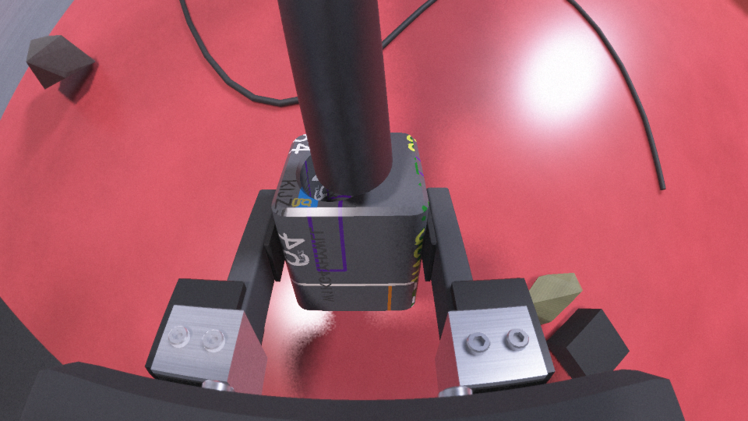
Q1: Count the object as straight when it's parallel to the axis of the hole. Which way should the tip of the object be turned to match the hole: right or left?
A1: Left
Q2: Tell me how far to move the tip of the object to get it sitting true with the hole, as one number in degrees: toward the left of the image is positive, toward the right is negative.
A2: 5.6°
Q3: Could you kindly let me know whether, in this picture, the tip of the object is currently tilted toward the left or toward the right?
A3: The tip is tilted toward the right.
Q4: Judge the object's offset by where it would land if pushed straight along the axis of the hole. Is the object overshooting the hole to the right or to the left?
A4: right
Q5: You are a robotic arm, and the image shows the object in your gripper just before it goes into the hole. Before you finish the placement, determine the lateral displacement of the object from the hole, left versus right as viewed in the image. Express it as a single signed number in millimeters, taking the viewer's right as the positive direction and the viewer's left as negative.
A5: +4.8 mm
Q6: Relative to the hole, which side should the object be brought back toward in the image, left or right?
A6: Left
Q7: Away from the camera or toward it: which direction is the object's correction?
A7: Away from the camera.
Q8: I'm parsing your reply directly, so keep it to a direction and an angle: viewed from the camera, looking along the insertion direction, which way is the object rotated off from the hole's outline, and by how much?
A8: counterclockwise 5.0°
